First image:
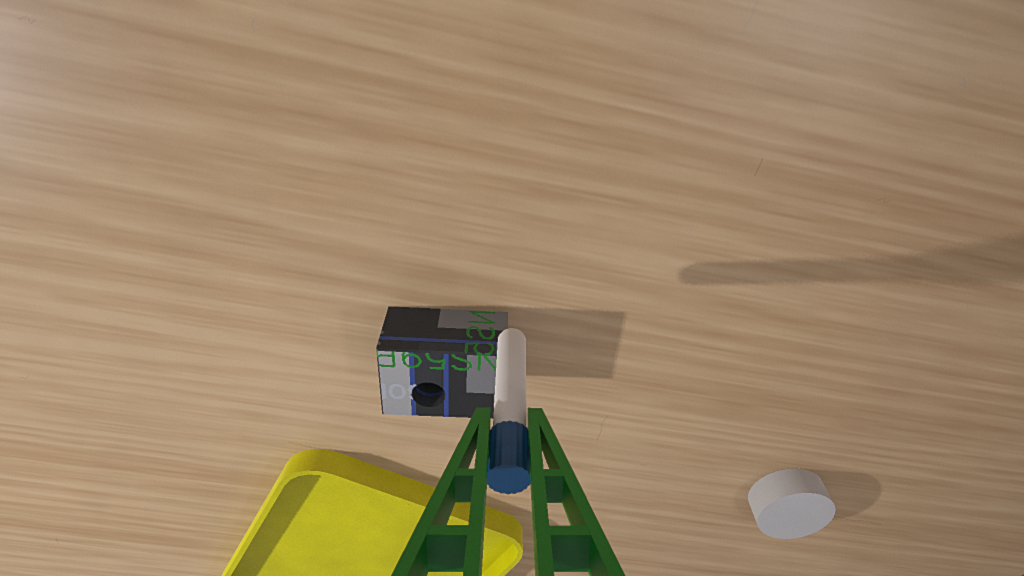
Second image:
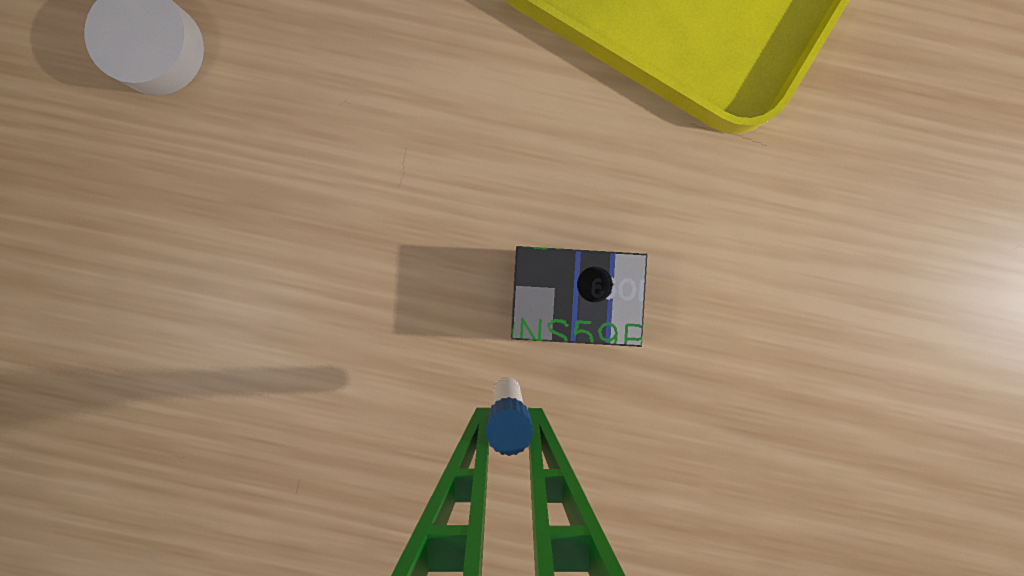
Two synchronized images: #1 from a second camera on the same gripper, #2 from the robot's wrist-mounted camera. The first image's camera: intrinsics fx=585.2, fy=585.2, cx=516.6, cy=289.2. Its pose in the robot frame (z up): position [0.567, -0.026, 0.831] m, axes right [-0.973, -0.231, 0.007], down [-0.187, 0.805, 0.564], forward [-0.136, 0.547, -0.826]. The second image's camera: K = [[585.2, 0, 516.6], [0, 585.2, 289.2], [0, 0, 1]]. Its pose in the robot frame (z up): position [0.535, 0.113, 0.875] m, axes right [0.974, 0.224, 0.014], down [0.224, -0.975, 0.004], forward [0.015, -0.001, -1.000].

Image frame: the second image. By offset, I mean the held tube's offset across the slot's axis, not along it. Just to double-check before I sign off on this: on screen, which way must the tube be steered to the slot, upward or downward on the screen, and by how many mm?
Upward, 32.6 mm
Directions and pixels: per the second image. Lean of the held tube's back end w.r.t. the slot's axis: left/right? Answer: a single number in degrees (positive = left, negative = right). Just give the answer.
-0.9
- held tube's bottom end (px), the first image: [511, 338]
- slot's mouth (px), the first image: [428, 394]
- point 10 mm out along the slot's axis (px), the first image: [425, 416]
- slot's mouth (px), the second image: [594, 284]
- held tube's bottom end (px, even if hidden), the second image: [506, 389]
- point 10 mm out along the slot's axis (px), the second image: [599, 284]
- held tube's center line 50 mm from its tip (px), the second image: [509, 430]
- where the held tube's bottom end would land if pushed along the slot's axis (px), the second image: [506, 384]
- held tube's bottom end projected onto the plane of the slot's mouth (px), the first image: [511, 319]
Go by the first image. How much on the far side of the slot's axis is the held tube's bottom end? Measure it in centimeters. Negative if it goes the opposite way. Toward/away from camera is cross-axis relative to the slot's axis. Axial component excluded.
-3.55
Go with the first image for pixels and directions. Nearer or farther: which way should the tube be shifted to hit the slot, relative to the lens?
Farther
